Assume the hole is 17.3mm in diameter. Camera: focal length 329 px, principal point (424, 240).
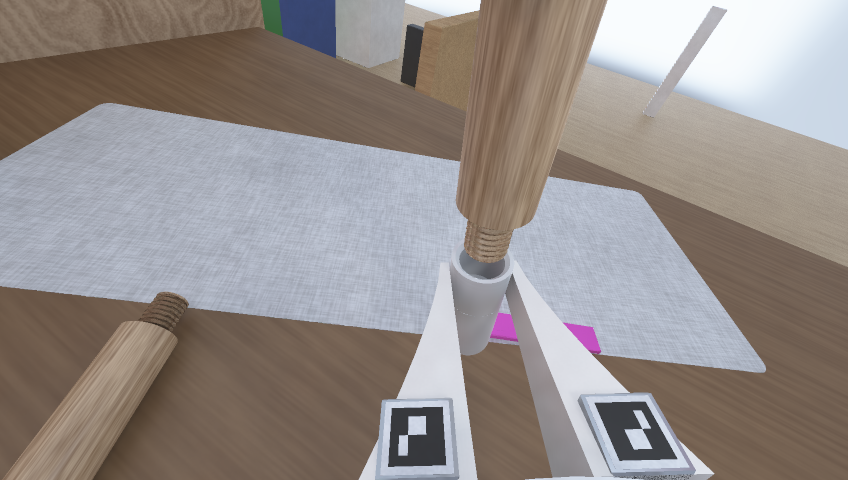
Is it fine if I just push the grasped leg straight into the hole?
Yes. It's lined up and straight, so guide it straight in.
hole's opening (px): (482, 258)
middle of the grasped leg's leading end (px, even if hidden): (485, 247)
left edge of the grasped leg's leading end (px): (465, 242)
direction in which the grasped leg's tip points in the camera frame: [-0.02, 0.70, 0.72]
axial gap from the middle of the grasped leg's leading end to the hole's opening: 6.0 mm
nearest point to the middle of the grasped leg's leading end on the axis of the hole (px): (485, 247)
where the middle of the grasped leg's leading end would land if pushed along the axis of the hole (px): (482, 258)
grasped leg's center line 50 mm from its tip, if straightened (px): (516, 112)
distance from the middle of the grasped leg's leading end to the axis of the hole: 0.0 mm
